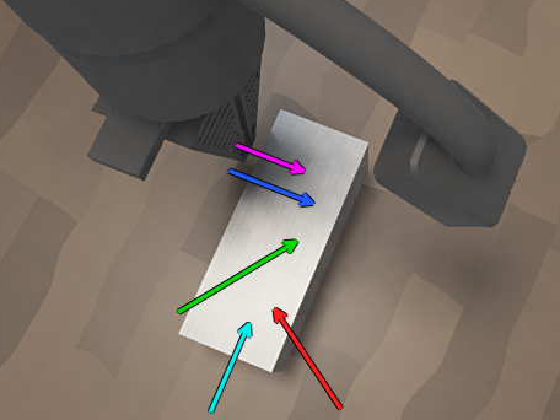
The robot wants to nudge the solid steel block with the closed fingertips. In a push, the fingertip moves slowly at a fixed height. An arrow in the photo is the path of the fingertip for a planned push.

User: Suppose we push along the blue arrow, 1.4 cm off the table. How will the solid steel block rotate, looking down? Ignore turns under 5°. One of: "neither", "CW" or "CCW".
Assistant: CW
